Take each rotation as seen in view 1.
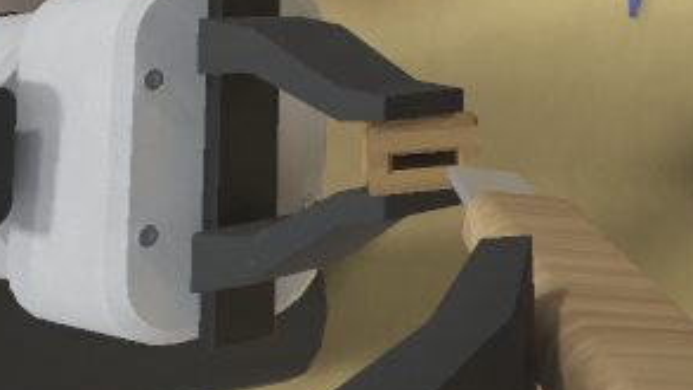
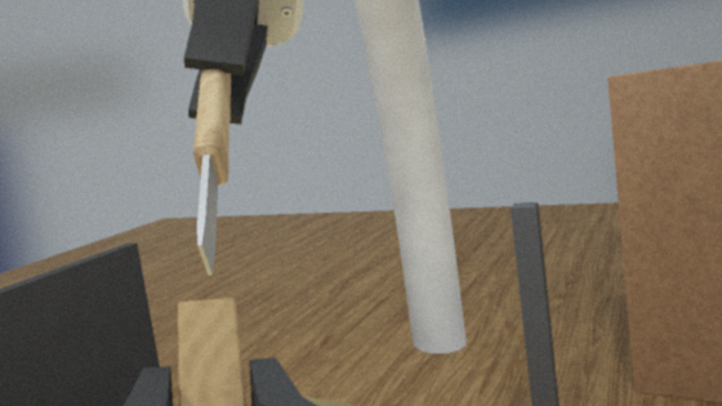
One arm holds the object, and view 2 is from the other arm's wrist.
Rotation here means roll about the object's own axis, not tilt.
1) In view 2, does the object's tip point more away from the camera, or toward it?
Toward

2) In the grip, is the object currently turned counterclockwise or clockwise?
Clockwise

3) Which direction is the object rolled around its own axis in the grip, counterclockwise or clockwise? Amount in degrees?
Clockwise, 13°
